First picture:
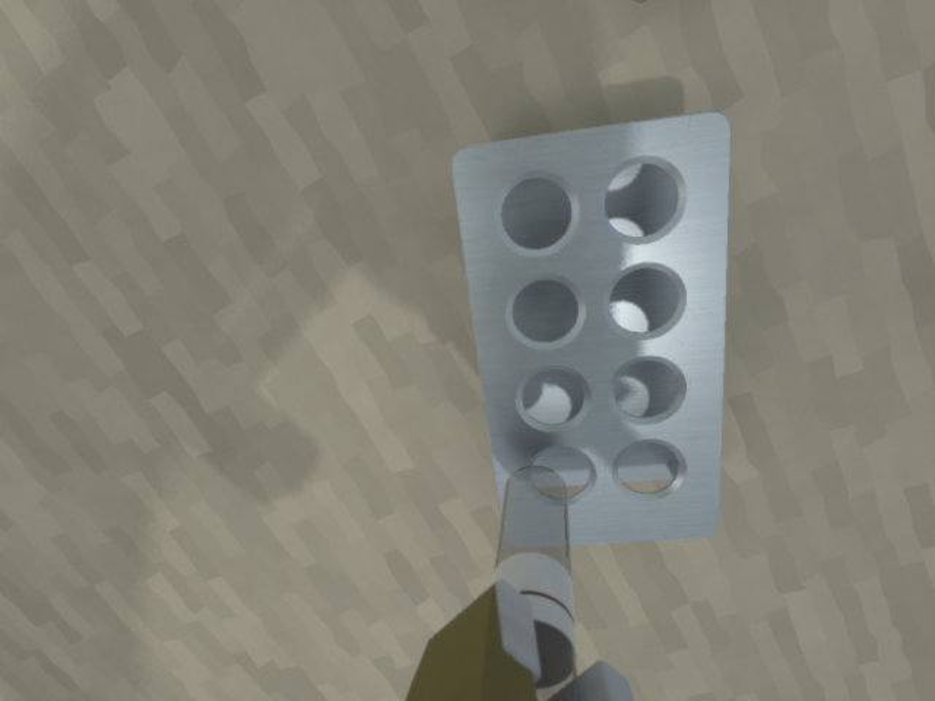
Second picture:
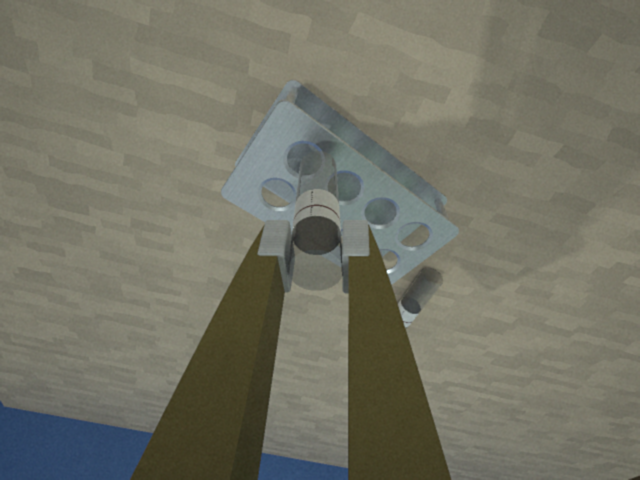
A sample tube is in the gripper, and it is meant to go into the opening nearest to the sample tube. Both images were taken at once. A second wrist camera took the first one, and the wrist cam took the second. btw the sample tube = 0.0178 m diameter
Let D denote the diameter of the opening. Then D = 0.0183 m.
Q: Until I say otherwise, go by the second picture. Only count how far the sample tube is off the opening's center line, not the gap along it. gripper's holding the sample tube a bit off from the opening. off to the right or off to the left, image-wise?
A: to the right
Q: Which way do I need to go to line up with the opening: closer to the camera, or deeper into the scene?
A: Deeper into the scene.
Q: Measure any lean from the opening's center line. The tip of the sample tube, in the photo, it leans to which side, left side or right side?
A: left
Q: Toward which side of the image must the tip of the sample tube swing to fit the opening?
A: Right
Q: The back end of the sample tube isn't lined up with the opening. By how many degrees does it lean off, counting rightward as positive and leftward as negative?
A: +3°
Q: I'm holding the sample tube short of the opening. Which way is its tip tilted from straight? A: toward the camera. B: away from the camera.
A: B
